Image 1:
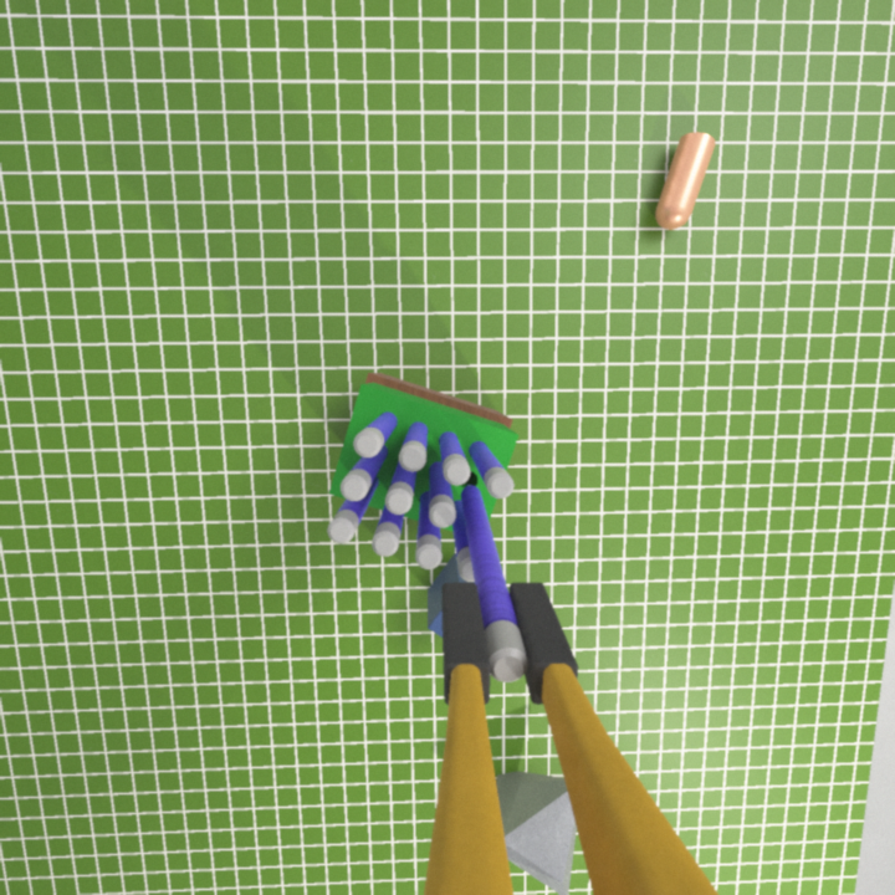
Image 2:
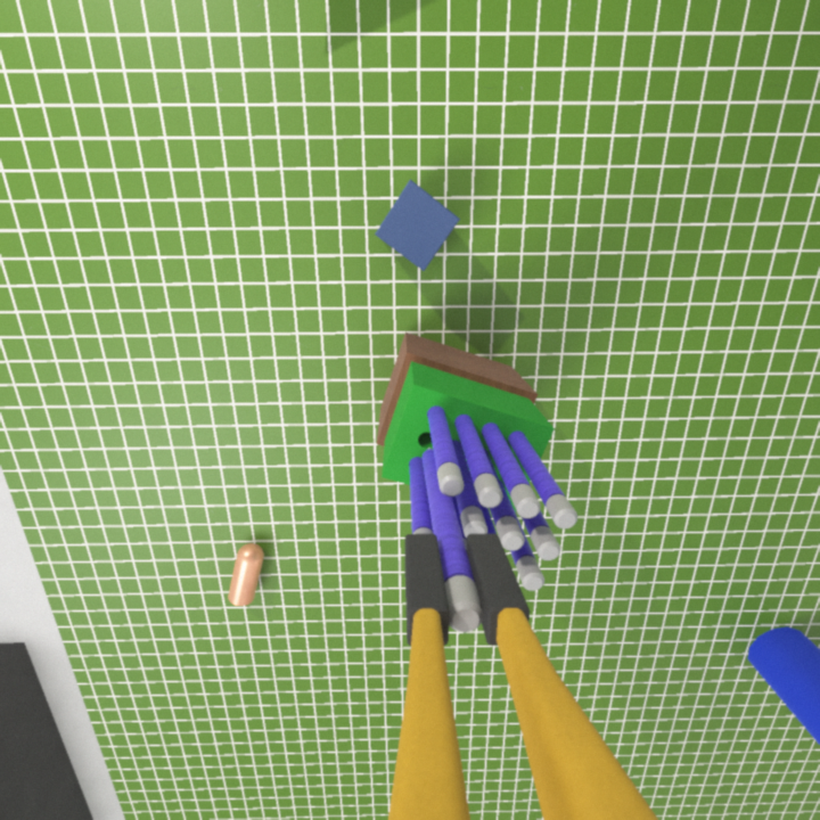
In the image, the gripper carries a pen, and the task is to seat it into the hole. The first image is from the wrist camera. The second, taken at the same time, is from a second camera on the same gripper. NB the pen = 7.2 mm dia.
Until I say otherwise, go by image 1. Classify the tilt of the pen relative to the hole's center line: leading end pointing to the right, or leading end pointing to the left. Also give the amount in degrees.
0°
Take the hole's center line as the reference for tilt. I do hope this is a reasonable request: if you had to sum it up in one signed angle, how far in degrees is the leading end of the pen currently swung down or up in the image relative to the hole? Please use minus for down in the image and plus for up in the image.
+6°
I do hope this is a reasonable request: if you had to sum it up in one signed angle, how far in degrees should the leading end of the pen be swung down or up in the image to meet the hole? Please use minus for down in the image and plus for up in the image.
-6°
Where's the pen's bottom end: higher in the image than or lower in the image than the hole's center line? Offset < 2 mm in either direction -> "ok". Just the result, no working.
ok
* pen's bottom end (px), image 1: (468, 485)
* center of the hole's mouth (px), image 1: (468, 480)
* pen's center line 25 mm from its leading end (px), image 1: (473, 509)
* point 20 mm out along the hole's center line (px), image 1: (472, 492)
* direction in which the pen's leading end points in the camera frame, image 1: [-0.03, -0.24, 0.97]
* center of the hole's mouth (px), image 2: (426, 440)
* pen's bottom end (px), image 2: (429, 448)
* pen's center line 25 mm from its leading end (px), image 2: (434, 470)
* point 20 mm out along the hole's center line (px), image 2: (429, 460)
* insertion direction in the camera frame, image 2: [-0.02, -0.34, 0.94]
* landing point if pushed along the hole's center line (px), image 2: (428, 440)
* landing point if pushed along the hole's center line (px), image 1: (467, 480)
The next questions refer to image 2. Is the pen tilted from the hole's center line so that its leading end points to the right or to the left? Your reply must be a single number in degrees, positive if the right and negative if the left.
-1
